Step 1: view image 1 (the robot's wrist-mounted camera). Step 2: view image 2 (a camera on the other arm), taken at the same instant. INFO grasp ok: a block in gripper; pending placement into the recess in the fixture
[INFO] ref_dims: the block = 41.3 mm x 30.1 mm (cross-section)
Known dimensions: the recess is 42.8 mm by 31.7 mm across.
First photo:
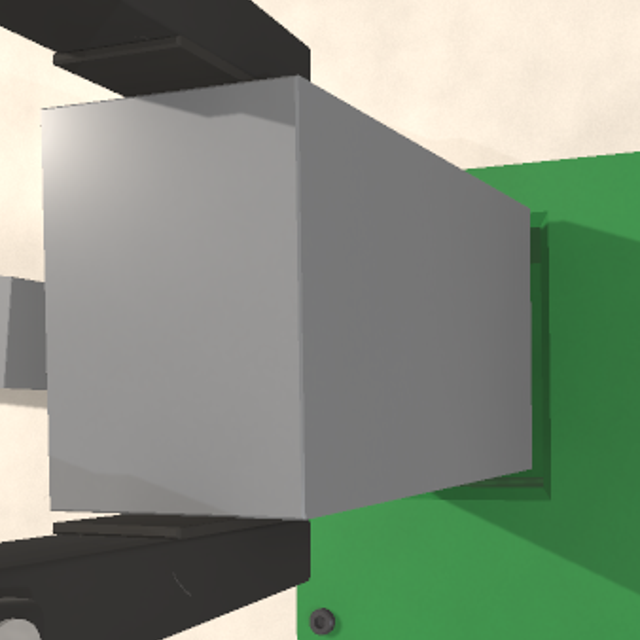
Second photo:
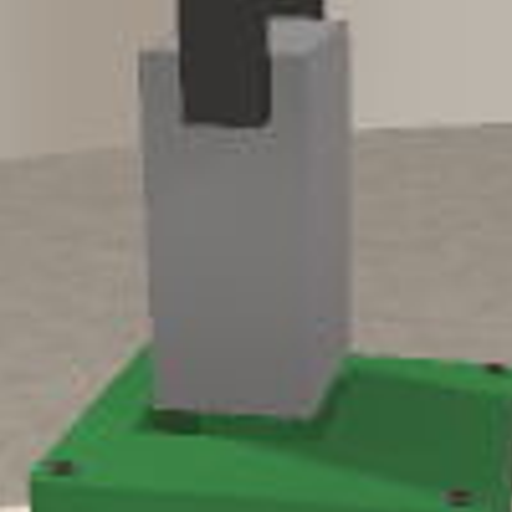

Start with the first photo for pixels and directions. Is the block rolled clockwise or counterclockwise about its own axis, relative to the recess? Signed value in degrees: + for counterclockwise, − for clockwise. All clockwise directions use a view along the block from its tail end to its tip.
-1
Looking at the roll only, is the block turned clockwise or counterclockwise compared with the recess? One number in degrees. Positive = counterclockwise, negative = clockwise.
-1
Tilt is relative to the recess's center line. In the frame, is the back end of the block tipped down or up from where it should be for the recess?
down
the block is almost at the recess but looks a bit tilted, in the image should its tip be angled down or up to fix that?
its tip should be angled down.
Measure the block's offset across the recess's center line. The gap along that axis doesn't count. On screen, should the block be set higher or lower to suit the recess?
lower
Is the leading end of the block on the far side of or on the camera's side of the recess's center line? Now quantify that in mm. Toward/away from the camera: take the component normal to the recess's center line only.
0 mm
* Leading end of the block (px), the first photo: (444, 341)
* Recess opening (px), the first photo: (447, 359)
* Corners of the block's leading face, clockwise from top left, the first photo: (360, 221), (530, 208), (532, 468), (363, 466)
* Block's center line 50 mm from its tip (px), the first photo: (271, 319)
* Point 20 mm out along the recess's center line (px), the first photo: (394, 350)
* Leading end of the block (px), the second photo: (256, 377)
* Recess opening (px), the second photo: (250, 396)
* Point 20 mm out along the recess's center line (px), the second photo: (248, 299)
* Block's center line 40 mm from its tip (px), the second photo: (252, 180)
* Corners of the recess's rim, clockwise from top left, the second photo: (198, 359), (347, 368), (309, 439), (142, 428)
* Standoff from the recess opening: 3 mm
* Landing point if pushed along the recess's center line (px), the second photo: (256, 392)
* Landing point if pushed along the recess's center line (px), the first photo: (451, 343)
